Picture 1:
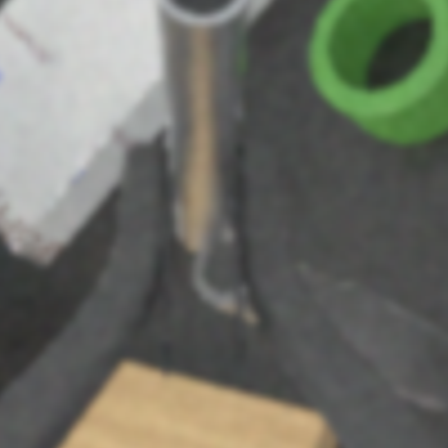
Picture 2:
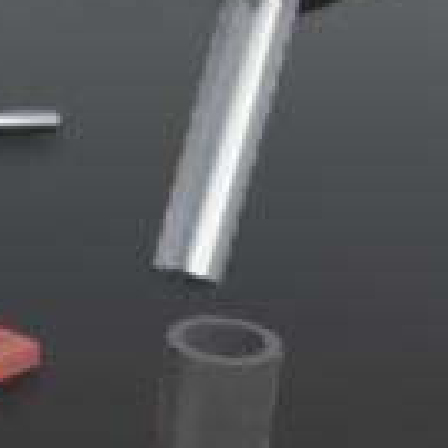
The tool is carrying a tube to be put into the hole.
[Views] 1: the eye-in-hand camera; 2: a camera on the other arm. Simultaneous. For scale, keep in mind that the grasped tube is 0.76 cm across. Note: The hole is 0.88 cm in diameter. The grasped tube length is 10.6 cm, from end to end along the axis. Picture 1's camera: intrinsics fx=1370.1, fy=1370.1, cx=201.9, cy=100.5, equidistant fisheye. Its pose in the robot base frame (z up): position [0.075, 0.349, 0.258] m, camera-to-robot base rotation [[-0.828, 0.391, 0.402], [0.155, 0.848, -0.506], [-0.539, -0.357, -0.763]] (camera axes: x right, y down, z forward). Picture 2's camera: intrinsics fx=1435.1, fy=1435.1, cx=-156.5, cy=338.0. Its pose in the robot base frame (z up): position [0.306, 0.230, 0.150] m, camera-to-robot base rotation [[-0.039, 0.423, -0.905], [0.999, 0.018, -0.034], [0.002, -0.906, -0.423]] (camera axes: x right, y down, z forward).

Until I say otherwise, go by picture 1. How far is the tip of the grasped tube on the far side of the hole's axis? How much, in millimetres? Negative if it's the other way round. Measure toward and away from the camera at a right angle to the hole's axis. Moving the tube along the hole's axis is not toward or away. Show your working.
Picture 1: leading end at (202, 227), hole at (226, 267)
Picture 2: leading end at (186, 278), hole at (223, 339)
Let g be the gap along the axis, d the offset away from picture 1's camera, and s the offset downward in picture 1
s ≈ -3.8 mm
In picture 1 it looks 6.0 mm out along the axis: 0.59 g + 0.81 d + 0.01 s = 6.0
In picture 2 it looks 5.9 mm out along the axis: 0.91 g - 0.36 d - 0.2 s = 5.9
Solving: g = 6.7 mm, d = 2.6 mm
Answer: 2.6
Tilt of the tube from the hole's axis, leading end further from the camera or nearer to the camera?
further
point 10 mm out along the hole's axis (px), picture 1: (191, 249)
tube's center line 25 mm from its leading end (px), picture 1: (202, 193)
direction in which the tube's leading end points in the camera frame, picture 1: [0.00, 0.27, 0.96]
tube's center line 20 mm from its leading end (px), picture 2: (235, 98)
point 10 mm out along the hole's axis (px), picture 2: (234, 252)
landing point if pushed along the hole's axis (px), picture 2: (179, 336)
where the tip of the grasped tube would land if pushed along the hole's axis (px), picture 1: (225, 239)
